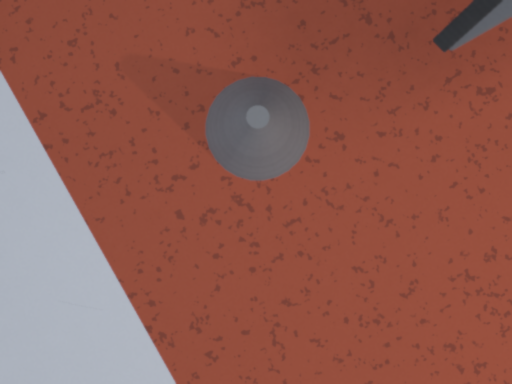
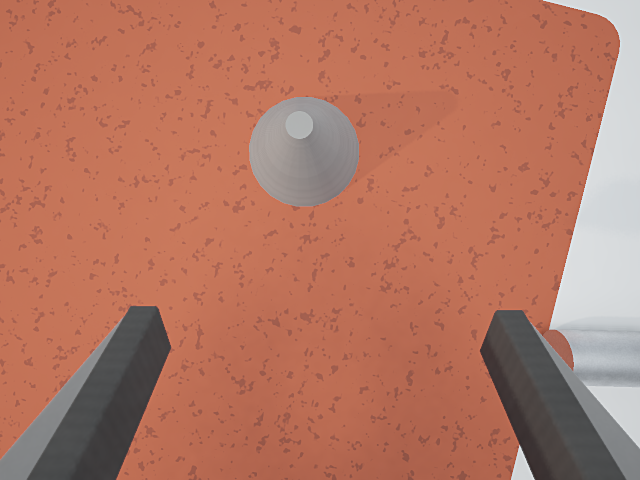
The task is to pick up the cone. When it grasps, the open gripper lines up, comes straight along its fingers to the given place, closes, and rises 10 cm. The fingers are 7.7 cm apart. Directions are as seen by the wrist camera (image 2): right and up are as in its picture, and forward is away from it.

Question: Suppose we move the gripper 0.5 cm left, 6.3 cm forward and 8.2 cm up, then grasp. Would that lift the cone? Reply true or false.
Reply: false

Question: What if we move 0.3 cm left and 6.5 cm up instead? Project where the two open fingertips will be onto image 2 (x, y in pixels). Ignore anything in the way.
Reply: [152, 56] and [472, 60]

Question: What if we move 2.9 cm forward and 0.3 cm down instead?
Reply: [204, 315] and [444, 317]

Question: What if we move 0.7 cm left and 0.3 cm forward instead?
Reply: [142, 324] and [451, 327]

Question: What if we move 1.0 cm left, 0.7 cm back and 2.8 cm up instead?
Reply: [108, 210] and [454, 213]

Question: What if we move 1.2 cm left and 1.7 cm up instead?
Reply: [114, 257] and [434, 260]

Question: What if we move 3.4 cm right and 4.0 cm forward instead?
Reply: [309, 300] and [530, 302]
